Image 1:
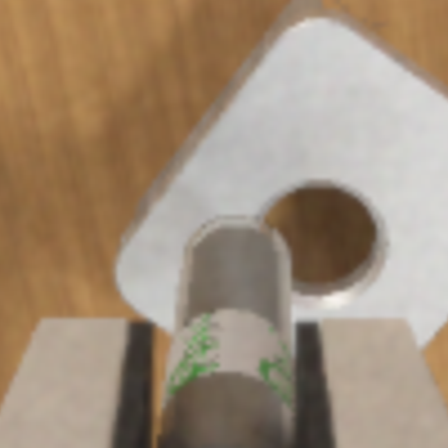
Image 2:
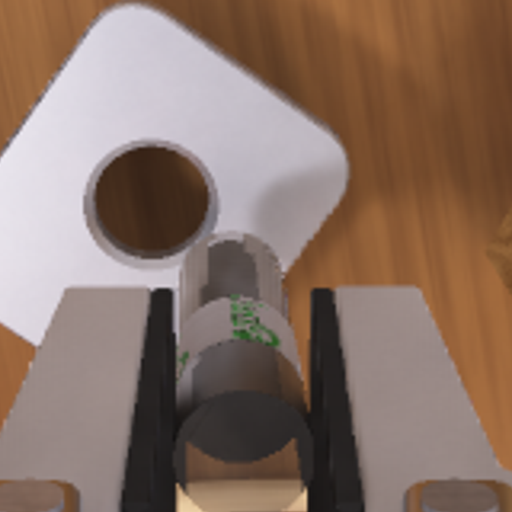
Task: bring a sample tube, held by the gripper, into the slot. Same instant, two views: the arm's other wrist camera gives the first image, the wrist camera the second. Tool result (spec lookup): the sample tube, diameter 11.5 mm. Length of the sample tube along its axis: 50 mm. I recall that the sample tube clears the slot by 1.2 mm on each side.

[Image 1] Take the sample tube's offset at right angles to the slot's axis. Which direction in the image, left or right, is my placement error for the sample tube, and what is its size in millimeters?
Left, 9 mm
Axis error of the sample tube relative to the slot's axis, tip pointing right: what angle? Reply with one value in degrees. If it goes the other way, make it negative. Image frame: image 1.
0
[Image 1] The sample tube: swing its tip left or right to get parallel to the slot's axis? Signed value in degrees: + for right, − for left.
0
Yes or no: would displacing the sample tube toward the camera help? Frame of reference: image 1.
No
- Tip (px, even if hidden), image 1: (236, 261)
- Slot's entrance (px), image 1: (318, 245)
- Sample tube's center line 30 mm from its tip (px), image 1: (228, 393)
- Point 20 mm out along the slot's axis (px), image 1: (322, 318)
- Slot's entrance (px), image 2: (151, 205)
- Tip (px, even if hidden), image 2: (230, 278)
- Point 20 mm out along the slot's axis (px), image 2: (146, 251)
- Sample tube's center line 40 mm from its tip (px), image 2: (240, 412)
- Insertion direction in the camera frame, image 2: [-0.03, -0.24, 0.97]
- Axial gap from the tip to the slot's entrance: 16 mm
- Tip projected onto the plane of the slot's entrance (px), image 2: (228, 241)
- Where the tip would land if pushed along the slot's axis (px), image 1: (239, 208)
